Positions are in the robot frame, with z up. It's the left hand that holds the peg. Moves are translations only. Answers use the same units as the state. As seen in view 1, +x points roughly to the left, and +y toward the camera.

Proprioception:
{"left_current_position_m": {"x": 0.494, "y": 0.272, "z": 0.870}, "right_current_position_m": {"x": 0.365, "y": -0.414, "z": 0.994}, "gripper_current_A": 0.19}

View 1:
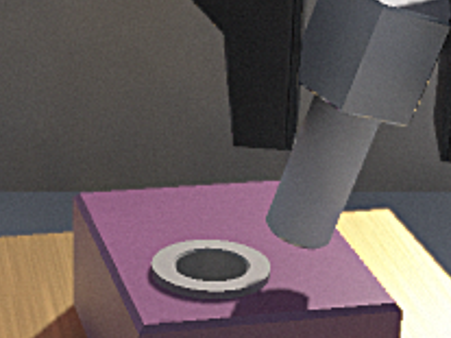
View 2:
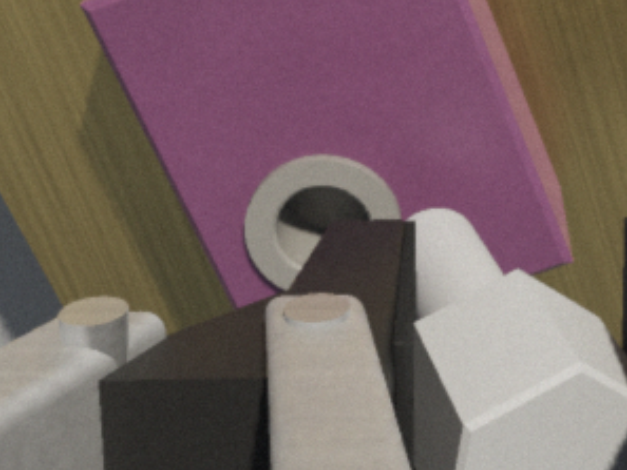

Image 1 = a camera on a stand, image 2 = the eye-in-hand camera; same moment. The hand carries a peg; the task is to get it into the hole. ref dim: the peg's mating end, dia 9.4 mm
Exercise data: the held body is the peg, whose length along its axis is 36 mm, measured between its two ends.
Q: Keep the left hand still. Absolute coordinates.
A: {"x": 0.494, "y": 0.272, "z": 0.870}
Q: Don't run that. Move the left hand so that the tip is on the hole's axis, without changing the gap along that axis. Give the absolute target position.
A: {"x": 0.505, "y": 0.272, "z": 0.870}
